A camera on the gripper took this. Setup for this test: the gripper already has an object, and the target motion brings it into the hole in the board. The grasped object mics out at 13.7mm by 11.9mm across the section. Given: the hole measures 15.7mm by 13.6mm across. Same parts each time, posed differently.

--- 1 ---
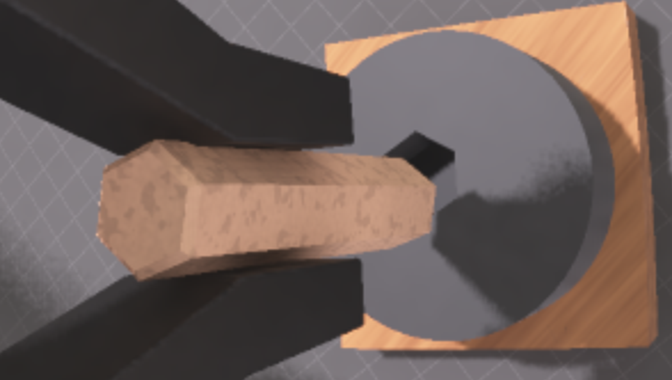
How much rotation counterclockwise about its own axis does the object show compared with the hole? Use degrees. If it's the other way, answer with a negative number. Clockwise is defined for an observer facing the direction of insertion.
-12
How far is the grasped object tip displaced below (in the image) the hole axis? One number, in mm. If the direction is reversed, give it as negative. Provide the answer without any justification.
4.2
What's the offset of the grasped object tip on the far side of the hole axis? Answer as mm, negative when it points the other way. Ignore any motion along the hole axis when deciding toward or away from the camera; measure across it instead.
-3.5
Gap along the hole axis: 17.2 mm

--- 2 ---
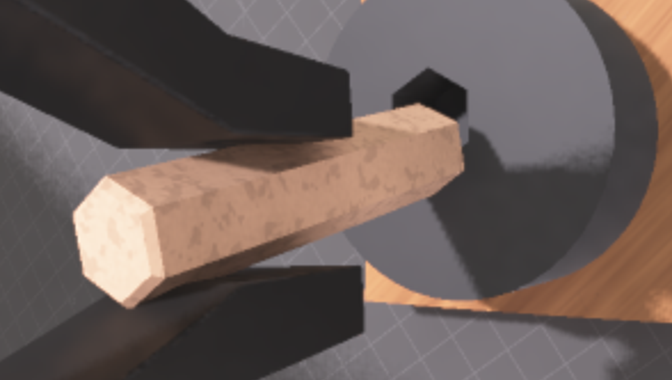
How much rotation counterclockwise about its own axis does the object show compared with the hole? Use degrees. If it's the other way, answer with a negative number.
4
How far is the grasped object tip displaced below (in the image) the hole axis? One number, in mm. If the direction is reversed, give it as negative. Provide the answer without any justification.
4.7
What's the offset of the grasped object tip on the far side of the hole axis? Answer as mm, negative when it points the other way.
-2.7
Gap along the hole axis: 4.3 mm

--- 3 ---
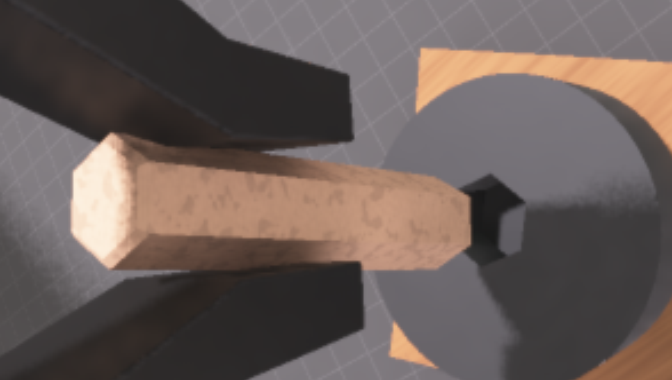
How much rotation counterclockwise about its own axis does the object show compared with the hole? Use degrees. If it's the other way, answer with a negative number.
11
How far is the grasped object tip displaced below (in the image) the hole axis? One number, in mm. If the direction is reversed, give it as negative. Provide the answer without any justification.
-0.5
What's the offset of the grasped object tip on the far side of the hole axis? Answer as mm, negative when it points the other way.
-0.1
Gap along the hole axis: 17.8 mm
